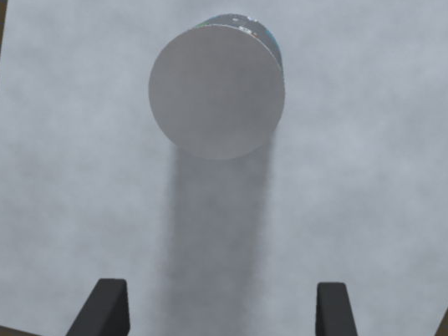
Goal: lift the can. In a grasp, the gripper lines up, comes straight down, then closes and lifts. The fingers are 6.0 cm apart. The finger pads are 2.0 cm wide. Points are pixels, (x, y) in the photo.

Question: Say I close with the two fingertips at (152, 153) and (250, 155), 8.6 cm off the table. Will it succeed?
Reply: No
